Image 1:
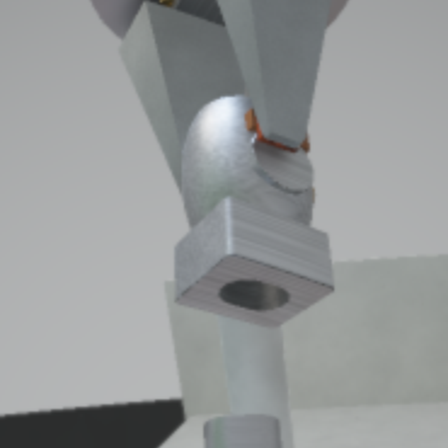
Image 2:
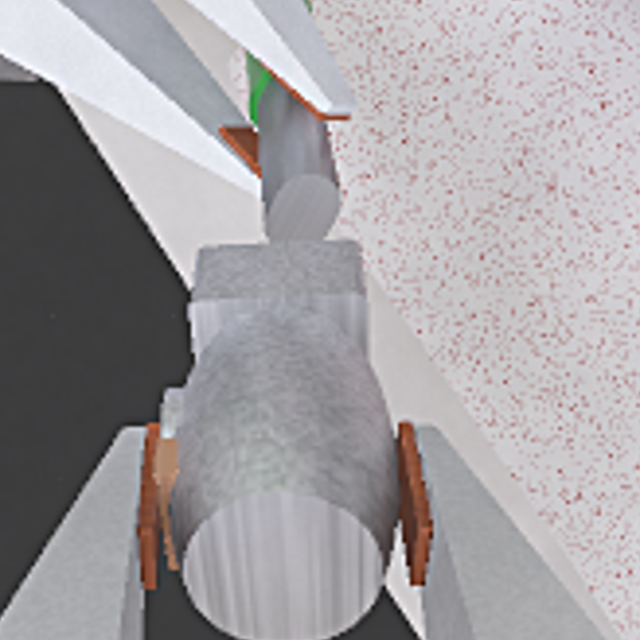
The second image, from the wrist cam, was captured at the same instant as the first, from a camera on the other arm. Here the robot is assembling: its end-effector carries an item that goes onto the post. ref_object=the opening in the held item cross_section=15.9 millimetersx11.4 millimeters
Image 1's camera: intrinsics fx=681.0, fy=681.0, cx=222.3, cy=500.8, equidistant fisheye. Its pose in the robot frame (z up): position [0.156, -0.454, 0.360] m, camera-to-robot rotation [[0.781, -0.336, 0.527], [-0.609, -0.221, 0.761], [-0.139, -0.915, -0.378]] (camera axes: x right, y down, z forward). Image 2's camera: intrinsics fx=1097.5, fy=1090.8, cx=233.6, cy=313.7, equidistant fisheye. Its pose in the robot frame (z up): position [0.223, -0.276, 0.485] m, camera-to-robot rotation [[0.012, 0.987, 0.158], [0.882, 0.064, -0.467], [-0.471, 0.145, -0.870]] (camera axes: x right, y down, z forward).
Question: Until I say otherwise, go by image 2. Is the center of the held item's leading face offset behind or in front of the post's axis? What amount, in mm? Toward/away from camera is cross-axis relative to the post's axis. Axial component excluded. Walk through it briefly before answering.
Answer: Image 2: leading end at x=283, y=323, post at x=302, y=214
Image 1: leading end at x=254, y=295, post at x=241, y=424
Let g be the gap along the axis, d the offset away from image 2's camera, and s the offset to the right in image 2
s ≈ -4.5 mm
In image 2 it looks 15.1 mm out along the axis: 0.47 g + 0.88 d + 0.02 s = 15.1
In image 1 it looks 27.1 mm out along the axis: 0.94 g - 0.2 d - 0.27 s = 27.1
Solving: g = 28.0 mm, d = 2.3 mm
Answer: behind, 2.3 mm

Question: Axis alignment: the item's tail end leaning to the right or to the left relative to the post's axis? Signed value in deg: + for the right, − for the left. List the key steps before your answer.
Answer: Leading end at x=283, y=323
30 mm back along its center line: x=283, y=461
If it were straight, that would be at x=292, y=459
The difference has a component of 9.4 px to the left
At about 8.28 px/mm, that's 9.4 / 8.28 = 1.1 mm
Its tail end leans asin(1.1 / 30) = 2° that way, so its leading end points to the right
Answer: -2

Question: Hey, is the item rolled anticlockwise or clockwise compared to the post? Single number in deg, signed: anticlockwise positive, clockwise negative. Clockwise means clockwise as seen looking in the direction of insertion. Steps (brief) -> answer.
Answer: Across its leading end, its midline runs from x=204, y=326 to x=362, y=319
Matched to the post, that would run from x=210, y=293 to x=352, y=351
So it's rolled about 29° anticlockwise
Answer: 29

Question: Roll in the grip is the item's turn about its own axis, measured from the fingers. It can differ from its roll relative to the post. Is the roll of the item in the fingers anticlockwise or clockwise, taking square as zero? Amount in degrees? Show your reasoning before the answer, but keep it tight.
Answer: Across its leading end, its midline runs from x=204, y=326 to x=362, y=319
Square in the fingers, that would run from x=204, y=321 to x=362, y=324
So it's rolled about 4° anticlockwise
Answer: anticlockwise, 4 degrees
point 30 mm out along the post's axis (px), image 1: x=232, y=294
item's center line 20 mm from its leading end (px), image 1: x=249, y=219
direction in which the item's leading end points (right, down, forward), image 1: [0.03, 0.98, -0.21]
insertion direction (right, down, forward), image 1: [0.05, 0.97, -0.24]
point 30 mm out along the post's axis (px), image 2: x=314, y=314
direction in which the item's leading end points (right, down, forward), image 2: [0.04, -0.55, 0.83]
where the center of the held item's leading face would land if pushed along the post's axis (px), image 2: x=276, y=229
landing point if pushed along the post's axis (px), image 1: x=264, y=419
